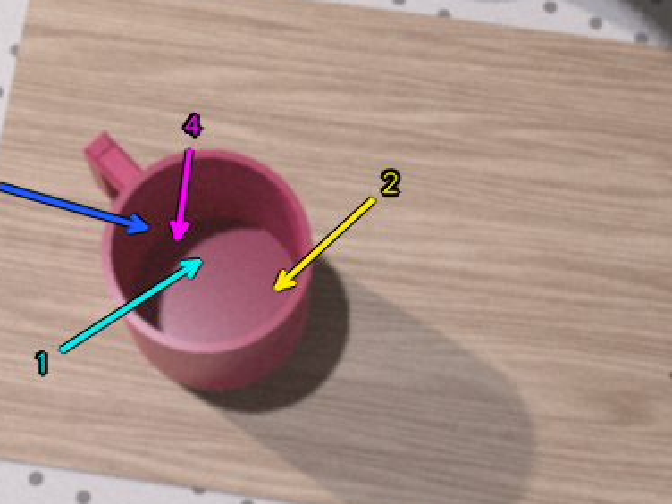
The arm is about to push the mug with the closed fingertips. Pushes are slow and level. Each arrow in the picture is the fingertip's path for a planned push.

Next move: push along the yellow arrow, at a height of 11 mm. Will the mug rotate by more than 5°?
Yes.
